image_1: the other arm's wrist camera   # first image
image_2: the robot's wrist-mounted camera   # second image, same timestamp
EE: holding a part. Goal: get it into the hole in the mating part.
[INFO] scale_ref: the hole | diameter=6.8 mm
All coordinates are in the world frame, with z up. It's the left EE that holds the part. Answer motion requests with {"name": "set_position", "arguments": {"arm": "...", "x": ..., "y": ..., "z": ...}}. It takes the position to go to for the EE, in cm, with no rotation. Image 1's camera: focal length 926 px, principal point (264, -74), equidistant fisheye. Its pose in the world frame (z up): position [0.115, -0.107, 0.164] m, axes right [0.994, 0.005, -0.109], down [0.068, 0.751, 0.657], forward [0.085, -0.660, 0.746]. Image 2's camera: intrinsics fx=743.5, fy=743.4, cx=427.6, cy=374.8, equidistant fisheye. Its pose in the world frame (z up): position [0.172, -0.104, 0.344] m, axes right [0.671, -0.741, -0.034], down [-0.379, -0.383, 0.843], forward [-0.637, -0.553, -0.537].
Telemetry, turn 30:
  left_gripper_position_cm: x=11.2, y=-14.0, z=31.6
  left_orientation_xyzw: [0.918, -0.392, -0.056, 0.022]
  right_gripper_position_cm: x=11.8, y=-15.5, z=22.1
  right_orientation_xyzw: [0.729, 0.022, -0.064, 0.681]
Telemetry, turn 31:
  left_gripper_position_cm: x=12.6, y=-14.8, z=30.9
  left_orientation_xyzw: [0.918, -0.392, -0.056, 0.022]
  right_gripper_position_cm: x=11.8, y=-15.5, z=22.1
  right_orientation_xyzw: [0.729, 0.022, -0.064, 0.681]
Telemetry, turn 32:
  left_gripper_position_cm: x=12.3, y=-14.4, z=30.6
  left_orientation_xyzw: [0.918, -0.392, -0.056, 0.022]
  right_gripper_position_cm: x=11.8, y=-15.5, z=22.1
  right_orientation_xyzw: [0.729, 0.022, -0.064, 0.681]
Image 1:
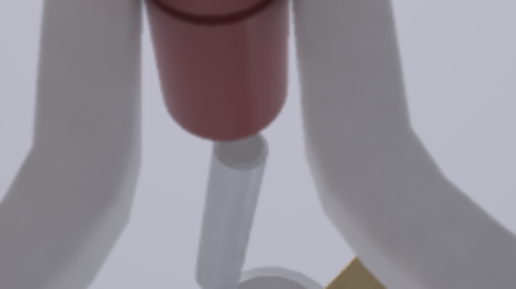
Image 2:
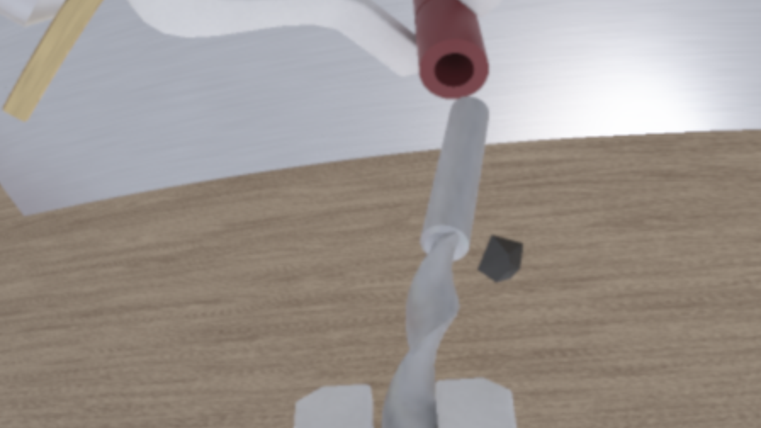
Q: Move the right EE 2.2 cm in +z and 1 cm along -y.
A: {"name": "set_position", "arguments": {"arm": "right", "x": 11.8, "y": -16.5, "z": 24.3}}
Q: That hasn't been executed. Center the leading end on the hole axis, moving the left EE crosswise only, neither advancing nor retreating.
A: {"name": "set_position", "arguments": {"arm": "left", "x": 12.2, "y": -14.3, "z": 30.6}}
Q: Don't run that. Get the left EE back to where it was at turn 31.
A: {"name": "set_position", "arguments": {"arm": "left", "x": 12.6, "y": -14.8, "z": 30.9}}
